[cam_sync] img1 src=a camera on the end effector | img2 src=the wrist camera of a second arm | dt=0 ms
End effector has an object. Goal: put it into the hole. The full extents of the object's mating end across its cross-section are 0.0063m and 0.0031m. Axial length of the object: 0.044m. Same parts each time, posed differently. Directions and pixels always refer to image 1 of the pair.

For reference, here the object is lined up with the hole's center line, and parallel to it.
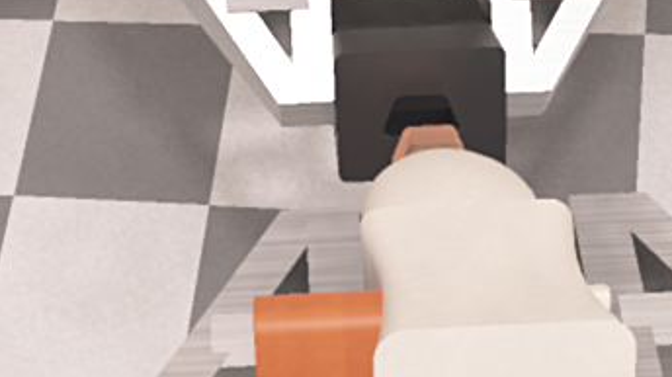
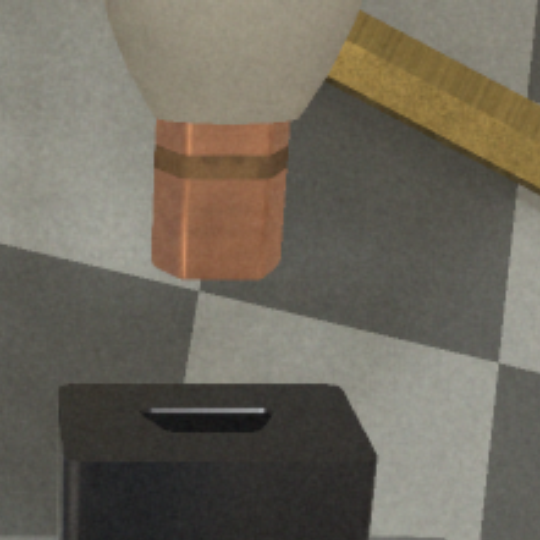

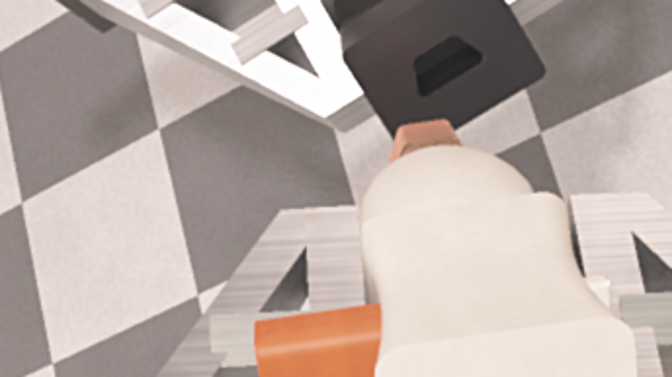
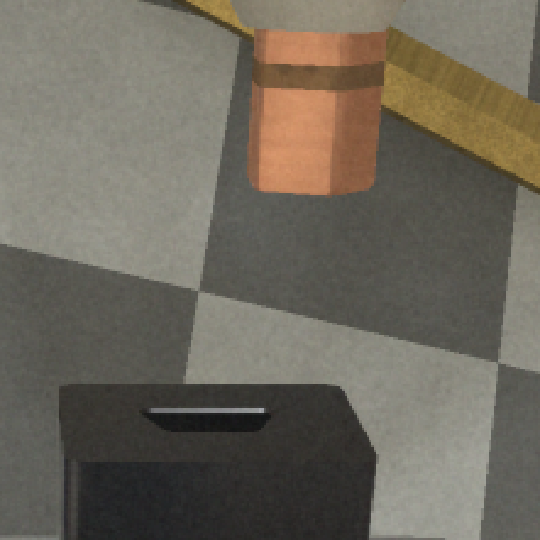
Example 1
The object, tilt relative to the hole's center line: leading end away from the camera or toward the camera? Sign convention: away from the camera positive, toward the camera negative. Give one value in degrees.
-1

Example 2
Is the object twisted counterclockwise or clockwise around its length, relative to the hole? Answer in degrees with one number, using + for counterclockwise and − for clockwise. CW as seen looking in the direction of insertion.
-24

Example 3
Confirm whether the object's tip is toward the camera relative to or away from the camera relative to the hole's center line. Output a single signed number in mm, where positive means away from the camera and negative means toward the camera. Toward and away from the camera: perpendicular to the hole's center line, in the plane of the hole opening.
2.2

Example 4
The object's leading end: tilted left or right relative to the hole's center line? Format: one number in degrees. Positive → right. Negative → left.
-1

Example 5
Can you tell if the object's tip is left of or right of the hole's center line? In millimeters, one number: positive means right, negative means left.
-3.6
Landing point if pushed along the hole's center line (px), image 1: (413, 99)
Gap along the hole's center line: 11.1 mm
